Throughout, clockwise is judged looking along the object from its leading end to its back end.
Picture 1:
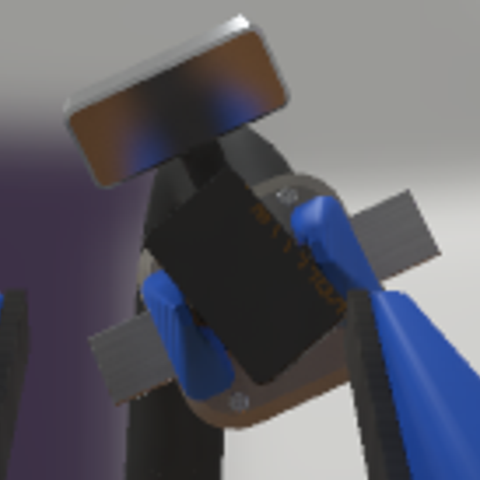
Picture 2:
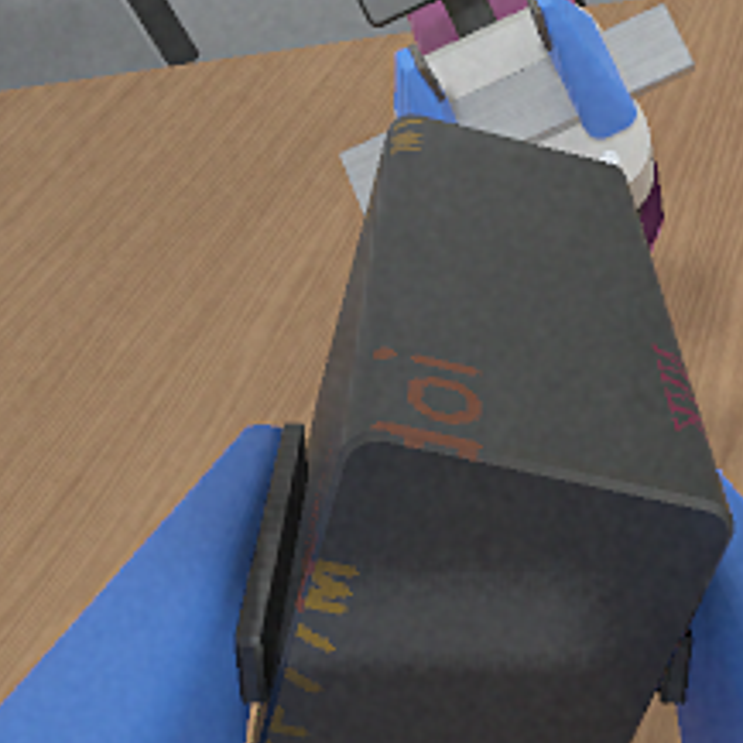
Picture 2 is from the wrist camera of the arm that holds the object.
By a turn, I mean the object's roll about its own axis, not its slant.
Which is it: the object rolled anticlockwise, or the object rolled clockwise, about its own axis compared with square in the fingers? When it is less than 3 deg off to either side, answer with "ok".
Anticlockwise
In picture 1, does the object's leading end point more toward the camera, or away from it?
Toward
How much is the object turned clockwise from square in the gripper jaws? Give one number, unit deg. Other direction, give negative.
-15.2
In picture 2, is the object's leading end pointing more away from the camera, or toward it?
Away
